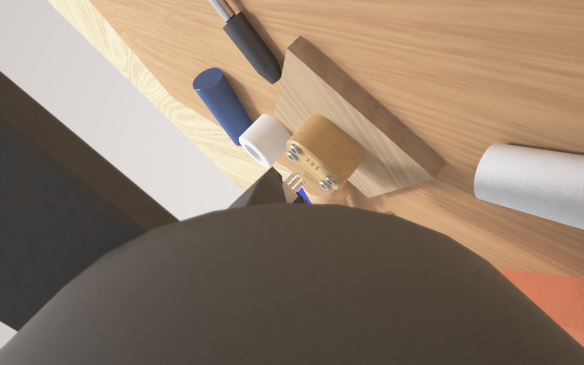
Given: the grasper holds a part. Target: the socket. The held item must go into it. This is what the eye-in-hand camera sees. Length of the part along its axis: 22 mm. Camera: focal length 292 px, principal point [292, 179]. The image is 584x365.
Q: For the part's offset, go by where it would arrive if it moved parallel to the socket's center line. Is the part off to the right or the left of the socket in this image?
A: The left
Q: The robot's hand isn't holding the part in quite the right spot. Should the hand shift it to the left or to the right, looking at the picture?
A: It should shift it to the right.
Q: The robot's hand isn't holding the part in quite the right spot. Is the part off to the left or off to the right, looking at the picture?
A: It's off to the left.
